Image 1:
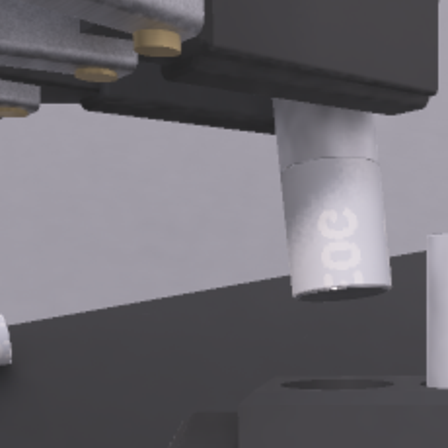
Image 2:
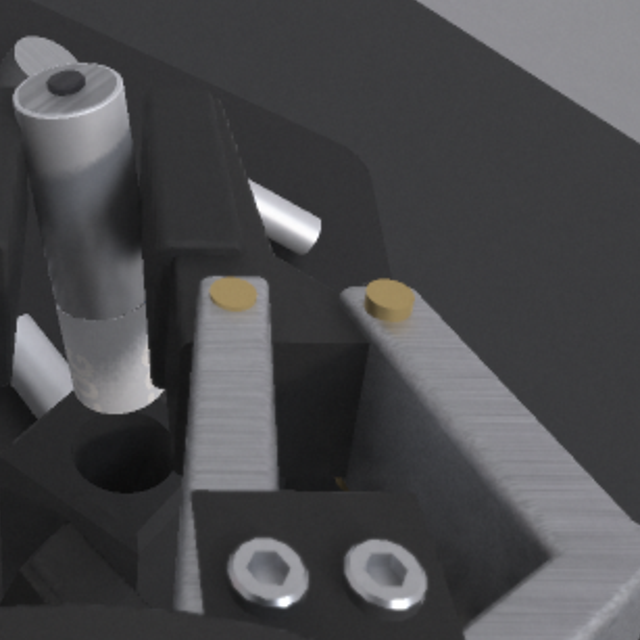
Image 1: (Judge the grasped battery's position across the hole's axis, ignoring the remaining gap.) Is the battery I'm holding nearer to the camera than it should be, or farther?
It's farther than it should be.
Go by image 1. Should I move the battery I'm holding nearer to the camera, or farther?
I should move it nearer.
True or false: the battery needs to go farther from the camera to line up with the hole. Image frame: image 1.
False
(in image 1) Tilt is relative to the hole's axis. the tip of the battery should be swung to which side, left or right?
left
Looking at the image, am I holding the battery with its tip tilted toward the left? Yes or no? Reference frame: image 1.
No
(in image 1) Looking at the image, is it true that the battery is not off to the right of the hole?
No
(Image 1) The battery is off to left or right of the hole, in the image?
Right
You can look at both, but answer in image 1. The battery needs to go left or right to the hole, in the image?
Left
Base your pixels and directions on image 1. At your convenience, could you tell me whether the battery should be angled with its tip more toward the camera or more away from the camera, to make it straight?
Away
